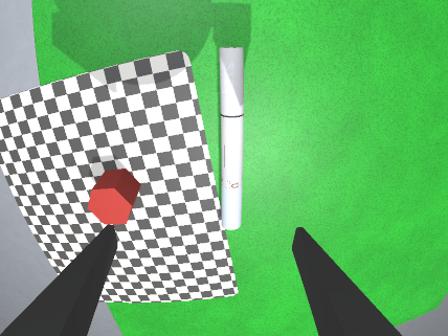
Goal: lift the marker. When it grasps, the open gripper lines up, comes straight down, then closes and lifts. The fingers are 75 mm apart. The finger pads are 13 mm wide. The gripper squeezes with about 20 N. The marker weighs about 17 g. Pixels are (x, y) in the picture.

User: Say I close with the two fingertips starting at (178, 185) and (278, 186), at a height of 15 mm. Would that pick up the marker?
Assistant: No.
